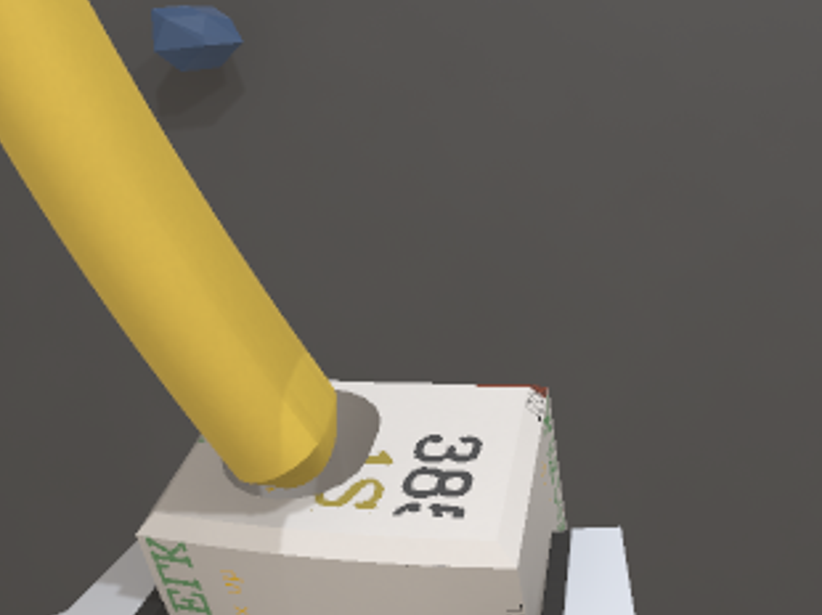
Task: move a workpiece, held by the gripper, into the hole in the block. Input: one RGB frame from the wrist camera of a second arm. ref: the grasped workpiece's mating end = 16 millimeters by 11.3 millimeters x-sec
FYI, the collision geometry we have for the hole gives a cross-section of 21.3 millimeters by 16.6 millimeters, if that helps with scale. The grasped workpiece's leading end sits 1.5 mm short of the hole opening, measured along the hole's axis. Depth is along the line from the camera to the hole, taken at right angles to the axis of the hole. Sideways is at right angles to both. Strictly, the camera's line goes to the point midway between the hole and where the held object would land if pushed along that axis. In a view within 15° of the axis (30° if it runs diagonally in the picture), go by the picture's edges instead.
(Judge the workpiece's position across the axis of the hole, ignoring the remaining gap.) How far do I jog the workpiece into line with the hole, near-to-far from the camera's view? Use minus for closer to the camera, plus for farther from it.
+5.6 mm

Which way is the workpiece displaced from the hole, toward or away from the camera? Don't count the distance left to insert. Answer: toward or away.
toward

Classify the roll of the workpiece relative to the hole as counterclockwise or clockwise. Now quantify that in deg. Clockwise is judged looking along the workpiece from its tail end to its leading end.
1.4° counterclockwise

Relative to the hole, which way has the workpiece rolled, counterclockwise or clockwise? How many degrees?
1.4° counterclockwise

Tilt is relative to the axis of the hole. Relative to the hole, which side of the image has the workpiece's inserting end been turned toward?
Right

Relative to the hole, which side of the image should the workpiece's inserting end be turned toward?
Left
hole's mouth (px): (302, 440)
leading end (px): (306, 457)
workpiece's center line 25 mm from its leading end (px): (170, 272)
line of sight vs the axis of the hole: 55.2°
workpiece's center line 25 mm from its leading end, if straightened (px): (257, 250)
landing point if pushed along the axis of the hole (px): (309, 468)
